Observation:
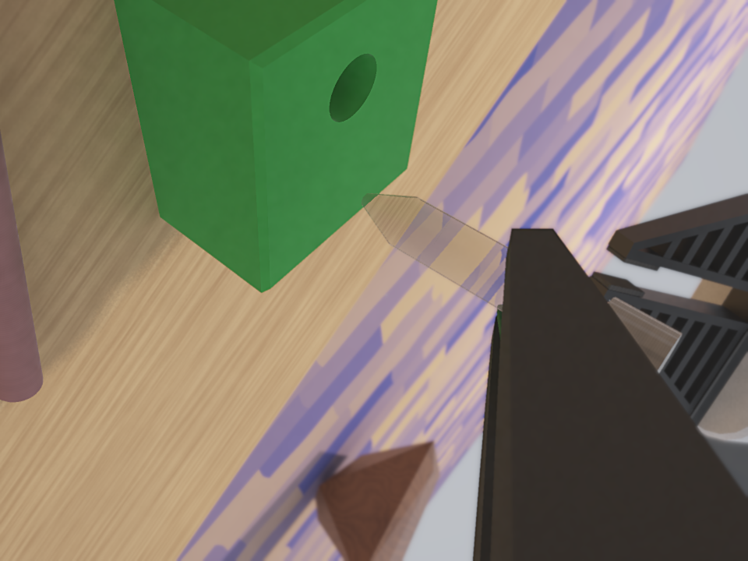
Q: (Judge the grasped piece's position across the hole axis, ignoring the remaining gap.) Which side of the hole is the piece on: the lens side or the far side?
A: the far side

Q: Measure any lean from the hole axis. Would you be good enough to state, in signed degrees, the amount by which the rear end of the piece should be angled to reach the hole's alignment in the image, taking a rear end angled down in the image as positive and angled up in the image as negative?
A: +3.5°

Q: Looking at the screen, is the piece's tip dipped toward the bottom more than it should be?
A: Yes

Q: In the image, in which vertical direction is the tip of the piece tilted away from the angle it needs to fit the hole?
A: Down

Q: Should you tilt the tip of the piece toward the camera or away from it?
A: toward

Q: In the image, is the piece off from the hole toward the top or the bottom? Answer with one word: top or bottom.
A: bottom

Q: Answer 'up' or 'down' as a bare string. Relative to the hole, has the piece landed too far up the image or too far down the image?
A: down

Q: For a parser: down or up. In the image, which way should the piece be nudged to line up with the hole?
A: up
